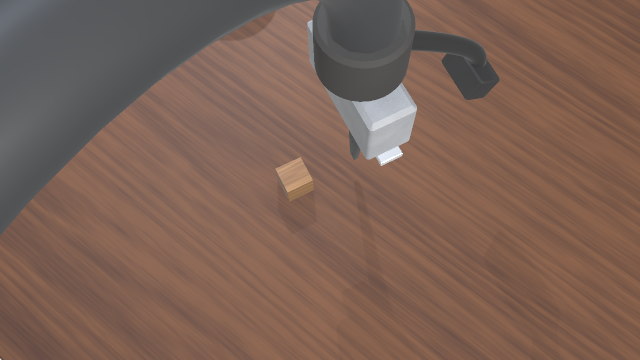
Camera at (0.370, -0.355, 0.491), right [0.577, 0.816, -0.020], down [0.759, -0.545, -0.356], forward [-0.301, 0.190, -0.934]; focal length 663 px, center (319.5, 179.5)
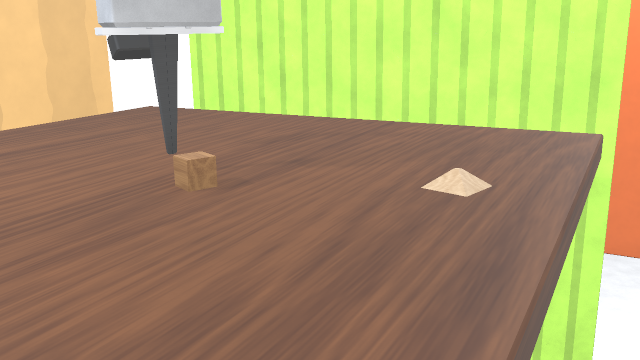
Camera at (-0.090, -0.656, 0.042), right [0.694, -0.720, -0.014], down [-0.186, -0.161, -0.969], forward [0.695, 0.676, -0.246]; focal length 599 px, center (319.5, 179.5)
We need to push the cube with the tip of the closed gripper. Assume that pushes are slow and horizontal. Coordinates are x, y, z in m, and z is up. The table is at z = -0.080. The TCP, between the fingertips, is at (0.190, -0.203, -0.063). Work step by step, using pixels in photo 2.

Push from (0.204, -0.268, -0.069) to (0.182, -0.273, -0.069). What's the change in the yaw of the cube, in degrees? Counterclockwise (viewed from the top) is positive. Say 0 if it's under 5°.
Center of mass: (195, 170)
Path: (230, 167) to (212, 173)
Looking along the push, its line passes 0.015 m left of the center of mass.
Pushing on the left turns it clockwise.
Answer: -25
